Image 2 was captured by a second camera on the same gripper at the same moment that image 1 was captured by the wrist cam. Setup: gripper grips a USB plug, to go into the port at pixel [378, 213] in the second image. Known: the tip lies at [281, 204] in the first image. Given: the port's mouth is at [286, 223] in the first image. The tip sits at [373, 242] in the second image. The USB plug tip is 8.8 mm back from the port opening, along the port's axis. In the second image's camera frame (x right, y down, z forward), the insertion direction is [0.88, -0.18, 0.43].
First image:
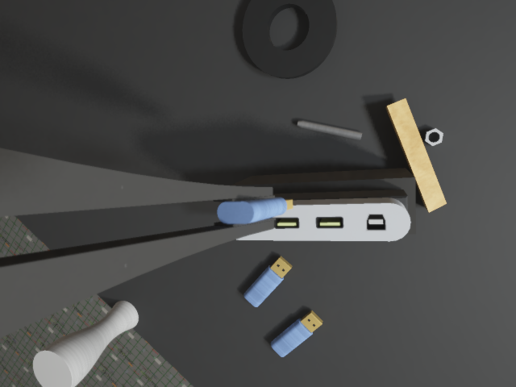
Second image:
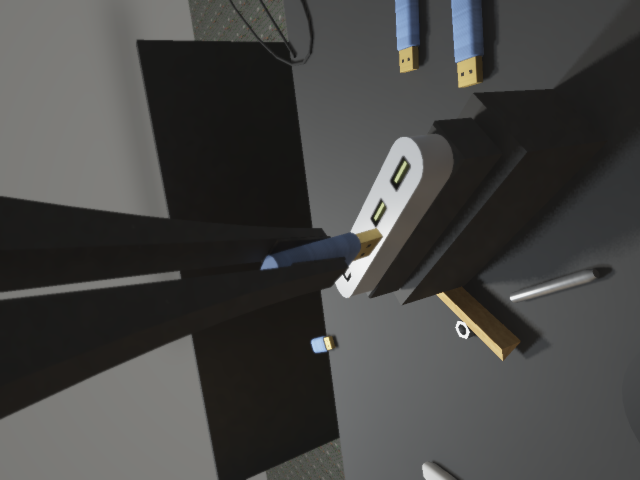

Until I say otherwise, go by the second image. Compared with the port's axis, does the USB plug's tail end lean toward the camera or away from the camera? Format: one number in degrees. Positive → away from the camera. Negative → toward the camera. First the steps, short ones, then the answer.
If it were straight, the USB plug would be seen about 58° from end-on
It's seen about 47° from end-on
Its tail end leans 58 - 47 = 11° toward the camera, so its tip points away from the camera
=> -11

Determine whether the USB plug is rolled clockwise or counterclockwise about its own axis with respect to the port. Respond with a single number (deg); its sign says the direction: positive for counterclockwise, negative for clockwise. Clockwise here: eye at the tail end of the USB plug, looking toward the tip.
0

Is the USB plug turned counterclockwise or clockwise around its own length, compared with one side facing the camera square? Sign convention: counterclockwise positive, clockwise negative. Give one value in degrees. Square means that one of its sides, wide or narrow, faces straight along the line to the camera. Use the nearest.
27

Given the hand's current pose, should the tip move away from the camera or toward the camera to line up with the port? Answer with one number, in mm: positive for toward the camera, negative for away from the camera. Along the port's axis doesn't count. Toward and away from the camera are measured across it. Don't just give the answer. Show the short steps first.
The second image: tip at [373, 242], port at [378, 213]
The first image: tip at [281, 204], port at [286, 223]
Let g be the gap along the axis, d the offset away from the second image's camera, and s the offset downward in the second image
s ≈ 10.2 mm
In the second image it looks 3.8 mm out along the axis: 0.84 g + 0.55 d - 0.02 s = 3.8
In the first image it looks -7.6 mm across the axis (right is positive): 0.99 d - 0.15 s = -7.6
Solving: g = 8.8 mm, d = -6.1 mm
=> -6.1

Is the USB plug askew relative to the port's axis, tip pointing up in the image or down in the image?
Up

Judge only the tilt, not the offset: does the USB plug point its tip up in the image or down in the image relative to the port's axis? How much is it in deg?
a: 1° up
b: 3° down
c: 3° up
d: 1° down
c
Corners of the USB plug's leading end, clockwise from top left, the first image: [269, 199], [292, 199], [293, 208], [270, 208]
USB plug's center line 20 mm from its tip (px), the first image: [264, 207]
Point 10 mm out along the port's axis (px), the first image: [282, 228]
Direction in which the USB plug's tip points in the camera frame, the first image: [0.42, -0.03, 0.91]
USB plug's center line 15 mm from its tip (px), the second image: [343, 251]
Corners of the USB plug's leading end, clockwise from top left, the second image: [377, 227], [384, 236], [369, 256], [363, 247]
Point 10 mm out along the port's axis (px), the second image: [356, 217]
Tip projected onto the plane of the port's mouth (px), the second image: [392, 237]
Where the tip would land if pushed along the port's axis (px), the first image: [285, 200]

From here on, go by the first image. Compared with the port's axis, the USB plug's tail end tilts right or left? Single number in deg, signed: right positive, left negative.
-9

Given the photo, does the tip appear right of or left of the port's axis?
Left
